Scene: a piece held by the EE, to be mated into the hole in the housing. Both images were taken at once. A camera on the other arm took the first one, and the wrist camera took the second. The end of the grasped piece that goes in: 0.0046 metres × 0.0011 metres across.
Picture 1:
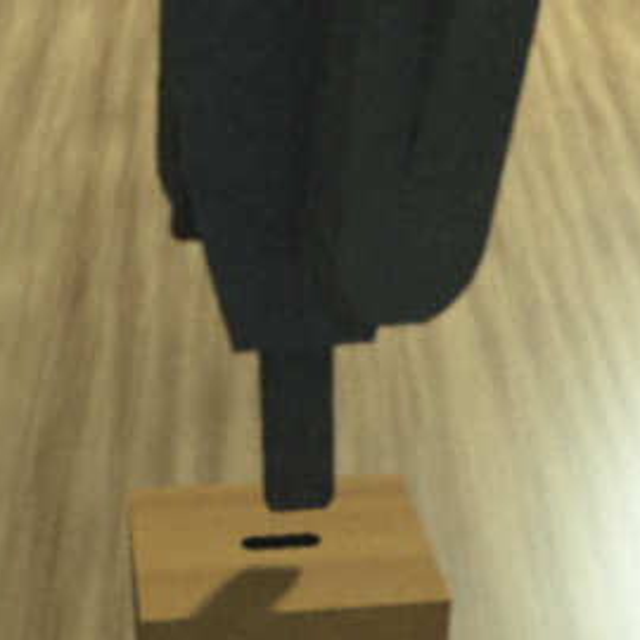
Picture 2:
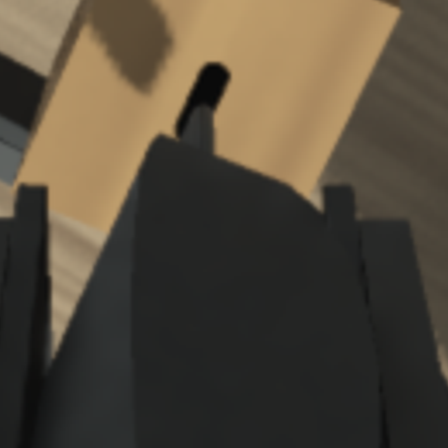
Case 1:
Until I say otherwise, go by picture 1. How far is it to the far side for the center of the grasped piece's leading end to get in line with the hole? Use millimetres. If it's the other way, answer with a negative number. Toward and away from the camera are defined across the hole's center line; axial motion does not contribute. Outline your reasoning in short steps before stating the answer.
Picture 1: tip at (299,507), hole at (281,541)
Picture 2: tip at (190,137), hole at (201,103)
Let g be the gap along the axis, d the offset away from picture 1's camera, and s the offset to the right in picture 1
s ≈ 1.1 mm
In picture 1 it looks 2.2 mm out along the axis: 0.84 g + 0.54 d = 2.2
In picture 2 it looks -0.4 mm across the axis (right is positive): 0.91 d - 0.42 s = -0.4
Solving: g = 2.6 mm, d = 0.1 mm
=> -0.1

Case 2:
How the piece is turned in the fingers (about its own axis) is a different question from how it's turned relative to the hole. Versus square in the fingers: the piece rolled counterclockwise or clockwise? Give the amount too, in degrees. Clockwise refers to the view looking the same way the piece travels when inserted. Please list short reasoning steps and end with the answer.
Across its tip, its midline runs from (270,510) to (328,505)
Square in the fingers, that would run from (274,515) to (324,499)
So it's rolled about 23° clockwise
=> Clockwise, 23°

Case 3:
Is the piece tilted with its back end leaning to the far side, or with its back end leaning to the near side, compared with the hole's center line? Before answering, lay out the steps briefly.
If it were straight, the piece would be seen about 59° from end-on
It's seen about 61° from end-on
Its back end leans 61 - 59 = 2° to the far side, so its tip points to the near side
=> Far side

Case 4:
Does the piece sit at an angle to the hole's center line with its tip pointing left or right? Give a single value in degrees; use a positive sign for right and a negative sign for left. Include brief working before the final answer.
Tip at (299,507)
20 mm back along its center line: (292,197)
If it were straight, that would be at (306,202)
The difference has a component of 14.2 px left
At about 17.81 px/mm, that's 14.2 / 17.81 = 0.8 mm
Its back end leans asin(0.8 / 20) = 2° that way, so its tip points right
=> 2
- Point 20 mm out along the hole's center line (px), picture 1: (285,245)
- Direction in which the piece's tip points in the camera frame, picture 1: [0.03, 0.85, 0.52]
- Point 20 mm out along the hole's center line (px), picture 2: (181,259)
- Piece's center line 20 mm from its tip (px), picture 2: (191,298)
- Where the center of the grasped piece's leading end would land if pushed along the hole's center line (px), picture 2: (193,120)
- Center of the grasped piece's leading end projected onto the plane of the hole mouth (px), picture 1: (298,540)
